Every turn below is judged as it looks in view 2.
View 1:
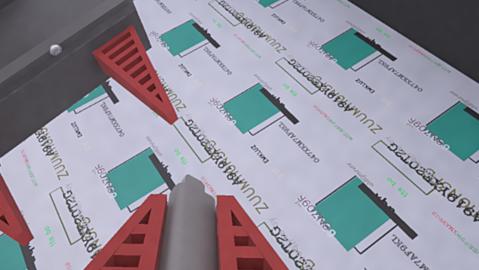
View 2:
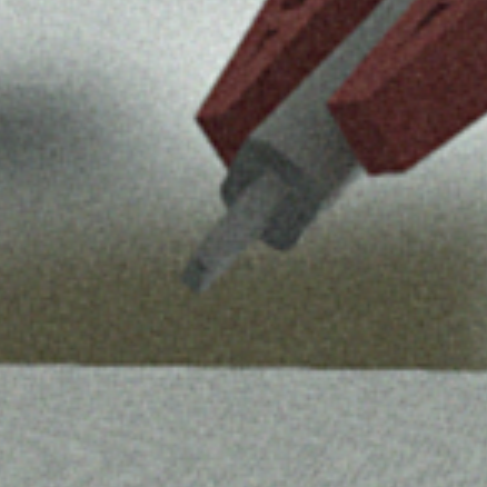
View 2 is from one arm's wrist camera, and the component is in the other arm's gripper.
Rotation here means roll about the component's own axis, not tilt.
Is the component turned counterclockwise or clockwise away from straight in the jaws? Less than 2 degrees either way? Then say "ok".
Counterclockwise

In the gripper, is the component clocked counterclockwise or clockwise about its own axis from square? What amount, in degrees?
Counterclockwise, 32 degrees
